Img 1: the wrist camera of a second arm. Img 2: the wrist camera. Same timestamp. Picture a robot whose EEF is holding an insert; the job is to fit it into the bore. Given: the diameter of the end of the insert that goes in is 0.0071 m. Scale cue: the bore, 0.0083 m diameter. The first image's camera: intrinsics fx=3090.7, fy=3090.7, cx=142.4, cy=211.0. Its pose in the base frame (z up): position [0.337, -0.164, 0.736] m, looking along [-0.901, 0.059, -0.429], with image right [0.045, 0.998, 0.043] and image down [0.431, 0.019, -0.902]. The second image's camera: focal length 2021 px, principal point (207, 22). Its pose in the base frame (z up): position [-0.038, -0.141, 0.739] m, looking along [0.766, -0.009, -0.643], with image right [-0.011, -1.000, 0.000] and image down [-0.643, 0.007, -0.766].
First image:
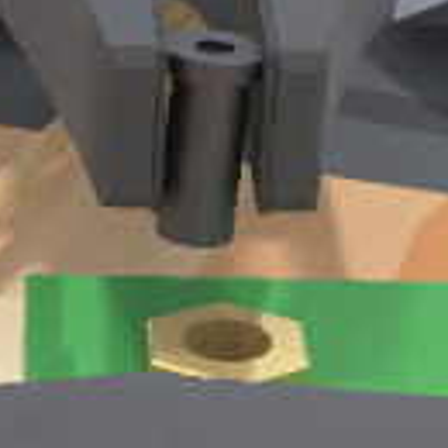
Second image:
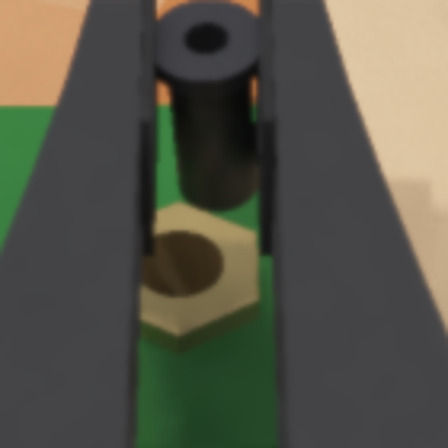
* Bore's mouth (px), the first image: (227, 340)
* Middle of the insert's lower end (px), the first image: (194, 233)
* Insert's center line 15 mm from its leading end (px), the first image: (212, 75)
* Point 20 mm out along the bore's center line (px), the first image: (239, 139)
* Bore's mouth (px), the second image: (178, 263)
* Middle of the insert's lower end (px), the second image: (218, 181)
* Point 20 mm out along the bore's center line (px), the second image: (176, 100)
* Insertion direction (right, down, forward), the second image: [0.00, 0.77, 0.64]
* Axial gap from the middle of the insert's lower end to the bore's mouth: 10.6 mm
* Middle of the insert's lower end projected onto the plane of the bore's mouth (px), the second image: (218, 265)
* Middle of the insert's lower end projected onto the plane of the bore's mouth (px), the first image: (188, 338)
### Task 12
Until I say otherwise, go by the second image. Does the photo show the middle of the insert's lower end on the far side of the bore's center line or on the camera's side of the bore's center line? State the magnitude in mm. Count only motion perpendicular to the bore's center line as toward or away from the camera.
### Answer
Camera's side, 0.3 mm
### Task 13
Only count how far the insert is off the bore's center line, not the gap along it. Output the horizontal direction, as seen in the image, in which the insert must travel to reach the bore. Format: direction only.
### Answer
left
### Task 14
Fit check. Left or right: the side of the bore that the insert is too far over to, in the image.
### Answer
Right
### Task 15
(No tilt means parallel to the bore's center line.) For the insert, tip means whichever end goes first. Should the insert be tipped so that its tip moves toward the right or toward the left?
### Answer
Its tip should move toward the left.
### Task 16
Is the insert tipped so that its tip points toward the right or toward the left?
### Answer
Its tip points toward the right.
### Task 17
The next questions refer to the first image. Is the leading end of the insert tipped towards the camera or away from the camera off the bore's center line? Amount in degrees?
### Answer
Towards, 4 deg
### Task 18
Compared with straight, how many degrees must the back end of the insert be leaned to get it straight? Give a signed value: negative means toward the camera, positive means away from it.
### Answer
-4°
